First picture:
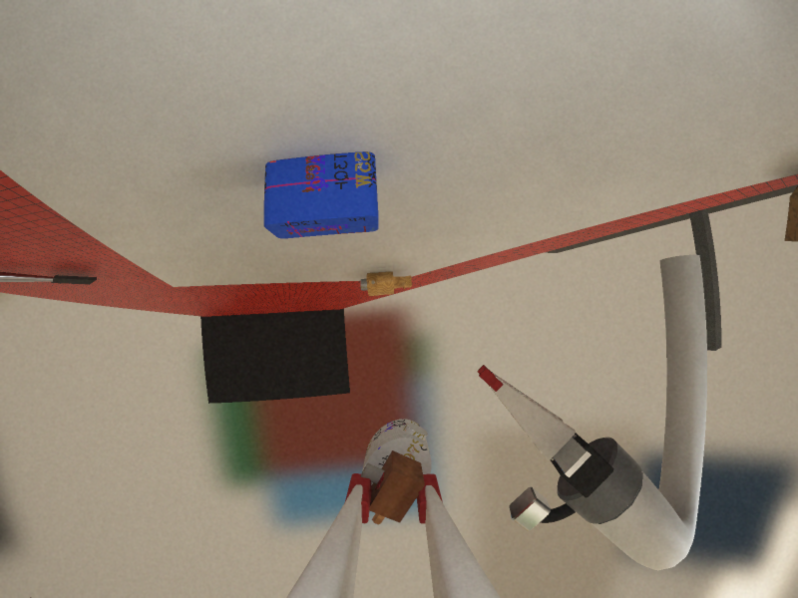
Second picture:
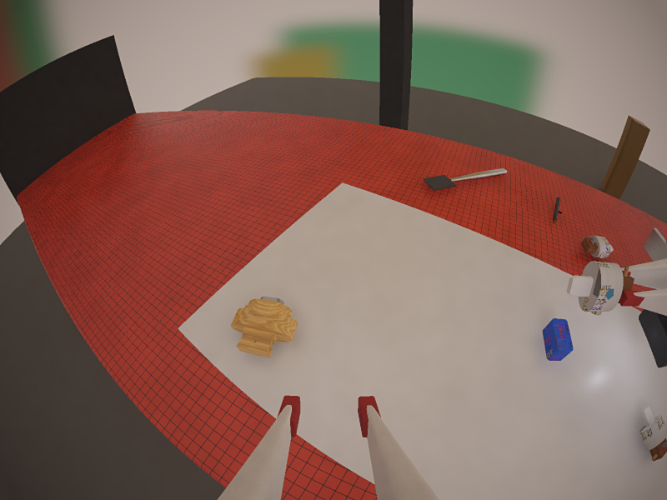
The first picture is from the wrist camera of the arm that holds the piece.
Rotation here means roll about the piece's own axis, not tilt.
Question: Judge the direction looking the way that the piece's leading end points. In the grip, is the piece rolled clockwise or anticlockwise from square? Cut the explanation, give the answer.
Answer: clockwise
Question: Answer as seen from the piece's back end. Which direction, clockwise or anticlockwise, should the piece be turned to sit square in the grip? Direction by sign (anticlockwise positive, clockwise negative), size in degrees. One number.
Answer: 26.8
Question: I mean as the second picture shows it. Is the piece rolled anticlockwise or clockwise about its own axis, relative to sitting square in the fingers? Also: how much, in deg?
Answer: anticlockwise, 26.8 deg
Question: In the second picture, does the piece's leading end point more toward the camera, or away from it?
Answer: toward
